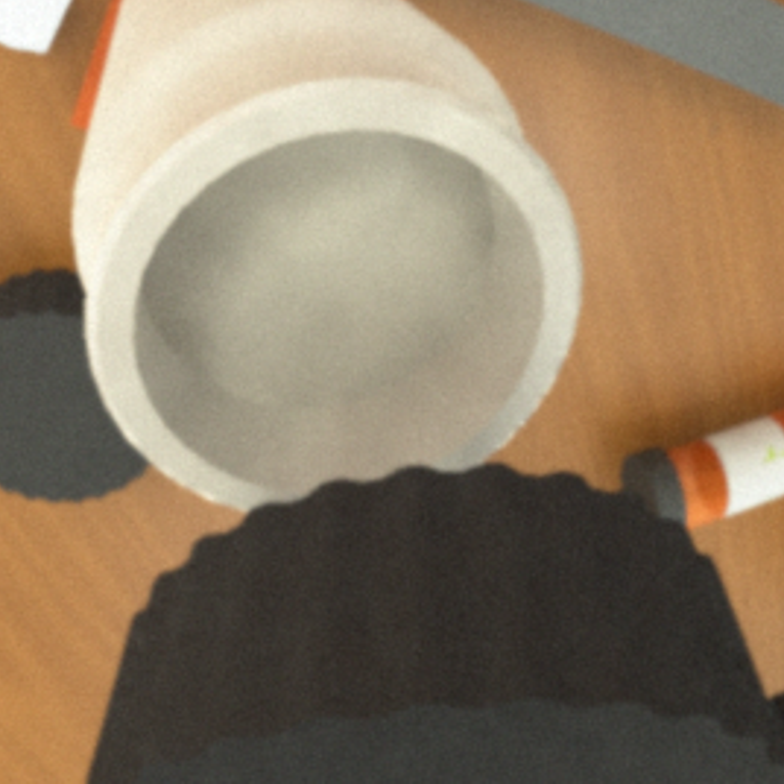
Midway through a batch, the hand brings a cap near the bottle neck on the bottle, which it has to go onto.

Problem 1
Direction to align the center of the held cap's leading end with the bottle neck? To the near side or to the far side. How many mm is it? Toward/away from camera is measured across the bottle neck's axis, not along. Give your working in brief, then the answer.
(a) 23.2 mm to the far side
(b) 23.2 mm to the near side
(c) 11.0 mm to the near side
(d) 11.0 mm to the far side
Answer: Leading end at (429, 689), bottle neck at (345, 330)
Gap along the axis ≈ 18.6 mm
Pushed straight on, it lands at (385, 538)
Its miss has a component of 209.0 px to the far side
Scale that way ≈ 8.99 px/mm
Offset = 209.0 / 8.99 = 23.2 mm
Answer: b
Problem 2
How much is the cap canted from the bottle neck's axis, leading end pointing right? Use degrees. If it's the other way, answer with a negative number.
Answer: 10
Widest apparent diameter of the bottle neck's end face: 488 px
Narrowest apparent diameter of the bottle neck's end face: 415 px
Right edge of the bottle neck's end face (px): (573, 250)
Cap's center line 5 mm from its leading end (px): (431, 739)
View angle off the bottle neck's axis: 32°
